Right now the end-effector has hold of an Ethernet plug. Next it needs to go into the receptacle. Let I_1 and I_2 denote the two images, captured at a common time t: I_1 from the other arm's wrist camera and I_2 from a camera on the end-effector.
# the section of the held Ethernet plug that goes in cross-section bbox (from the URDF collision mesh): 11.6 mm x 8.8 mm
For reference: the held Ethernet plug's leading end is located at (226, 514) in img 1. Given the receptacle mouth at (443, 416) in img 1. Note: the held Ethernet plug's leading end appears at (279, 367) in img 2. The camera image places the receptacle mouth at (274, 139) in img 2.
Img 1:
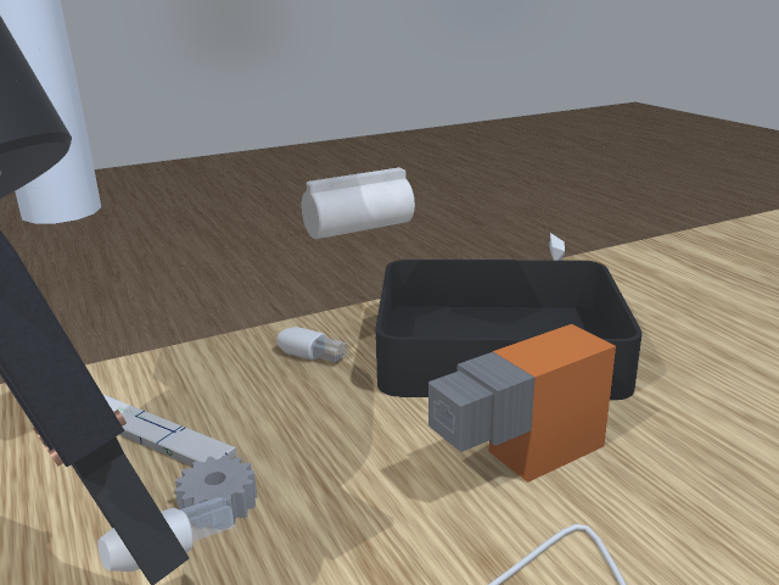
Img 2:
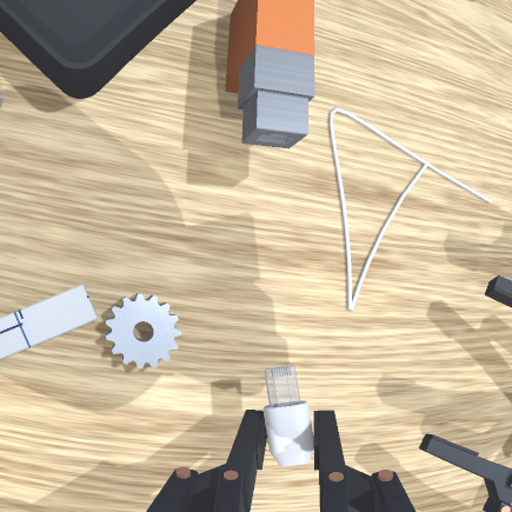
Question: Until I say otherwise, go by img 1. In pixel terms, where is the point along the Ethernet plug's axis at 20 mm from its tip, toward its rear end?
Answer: (167, 533)
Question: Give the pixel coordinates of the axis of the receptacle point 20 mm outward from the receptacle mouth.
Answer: (401, 433)
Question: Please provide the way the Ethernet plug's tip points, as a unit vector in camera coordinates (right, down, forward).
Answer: [0.79, -0.13, 0.60]
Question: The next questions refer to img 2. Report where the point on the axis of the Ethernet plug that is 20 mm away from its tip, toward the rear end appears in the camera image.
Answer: (287, 416)
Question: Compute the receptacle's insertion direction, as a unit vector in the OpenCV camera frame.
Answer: [-0.01, -0.96, 0.27]
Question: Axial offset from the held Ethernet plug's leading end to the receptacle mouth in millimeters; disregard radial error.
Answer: 91.0 mm
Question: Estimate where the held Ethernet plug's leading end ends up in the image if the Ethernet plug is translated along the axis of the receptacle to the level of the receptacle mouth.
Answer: (279, 142)
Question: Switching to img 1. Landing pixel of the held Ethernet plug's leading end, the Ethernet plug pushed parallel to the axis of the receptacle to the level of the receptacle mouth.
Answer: (448, 426)
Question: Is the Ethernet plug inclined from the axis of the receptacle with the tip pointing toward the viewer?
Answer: no
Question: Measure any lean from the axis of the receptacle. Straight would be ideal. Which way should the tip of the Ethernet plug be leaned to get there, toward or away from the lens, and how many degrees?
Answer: Toward the lens, 9°
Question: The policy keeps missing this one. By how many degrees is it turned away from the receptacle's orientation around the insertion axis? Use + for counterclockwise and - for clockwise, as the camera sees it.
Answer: 24°
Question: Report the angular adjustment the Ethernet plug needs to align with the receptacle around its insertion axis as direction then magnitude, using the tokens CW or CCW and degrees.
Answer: CW 24
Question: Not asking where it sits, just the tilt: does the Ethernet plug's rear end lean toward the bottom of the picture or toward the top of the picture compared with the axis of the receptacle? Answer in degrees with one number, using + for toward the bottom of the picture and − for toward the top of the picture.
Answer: -3
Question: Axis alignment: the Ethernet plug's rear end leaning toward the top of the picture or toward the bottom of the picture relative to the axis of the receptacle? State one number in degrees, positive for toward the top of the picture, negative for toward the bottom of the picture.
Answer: 3
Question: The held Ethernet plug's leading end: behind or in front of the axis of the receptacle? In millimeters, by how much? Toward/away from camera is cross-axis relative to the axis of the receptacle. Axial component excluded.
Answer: 0.6 mm in front
